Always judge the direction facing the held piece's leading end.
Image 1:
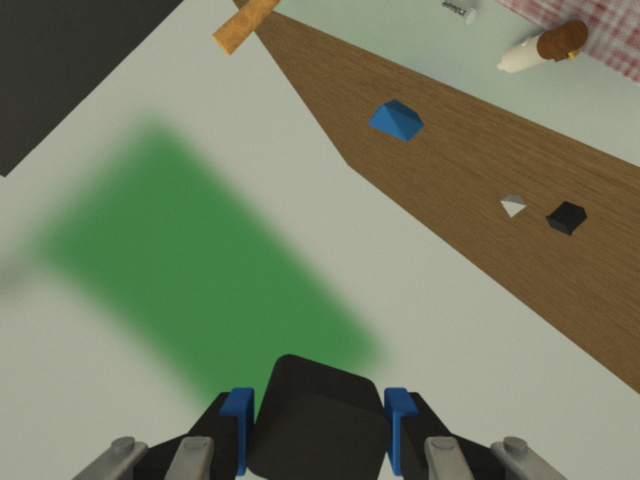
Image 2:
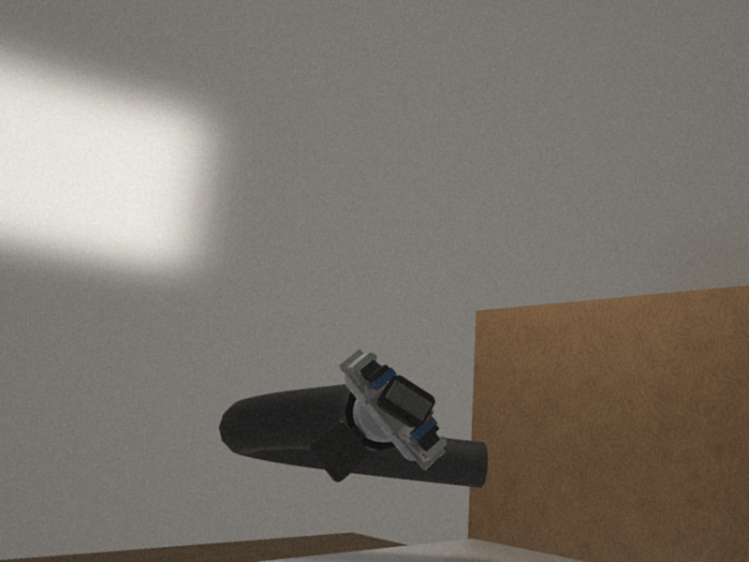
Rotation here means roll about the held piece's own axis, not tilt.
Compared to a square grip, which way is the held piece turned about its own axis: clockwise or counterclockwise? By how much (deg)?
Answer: Counterclockwise, 17.9 degrees
